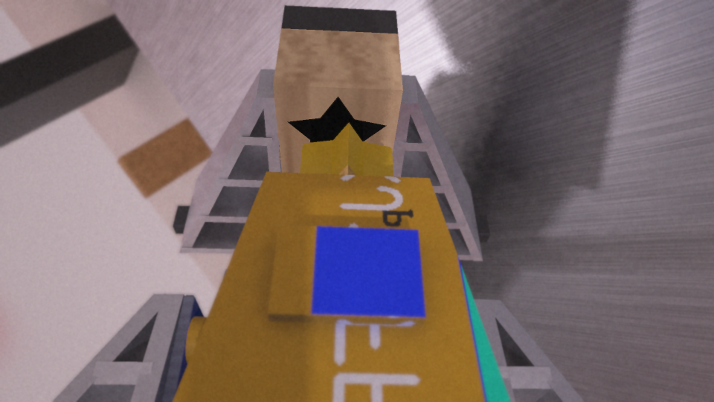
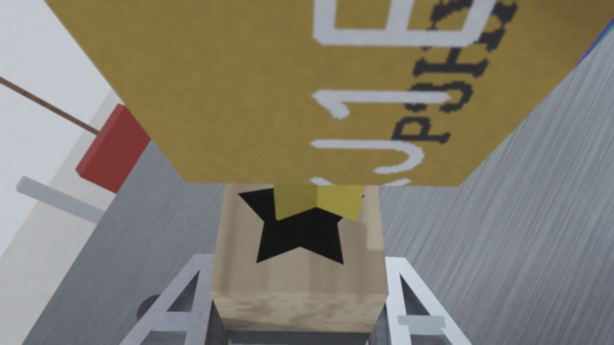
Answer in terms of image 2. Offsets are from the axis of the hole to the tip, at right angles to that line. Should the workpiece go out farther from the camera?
No

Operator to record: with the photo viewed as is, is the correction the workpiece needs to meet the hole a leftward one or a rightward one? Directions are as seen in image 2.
Leftward

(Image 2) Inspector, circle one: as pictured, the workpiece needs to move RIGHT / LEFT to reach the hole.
Left

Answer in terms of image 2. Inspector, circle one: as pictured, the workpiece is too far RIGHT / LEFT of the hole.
Right
